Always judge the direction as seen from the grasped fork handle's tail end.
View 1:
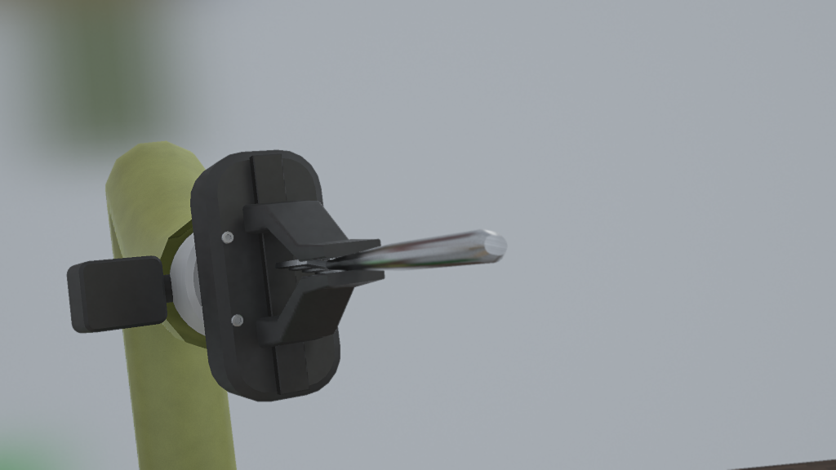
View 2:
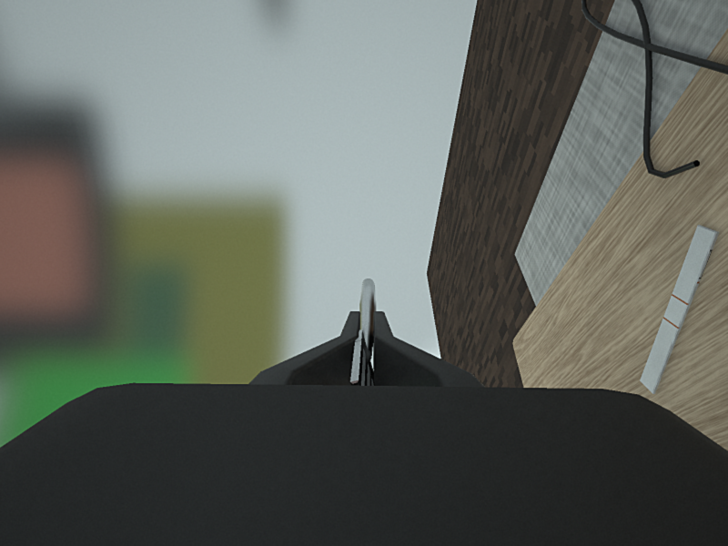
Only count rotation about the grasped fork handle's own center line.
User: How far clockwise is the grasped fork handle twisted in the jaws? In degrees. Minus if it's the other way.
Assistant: -15
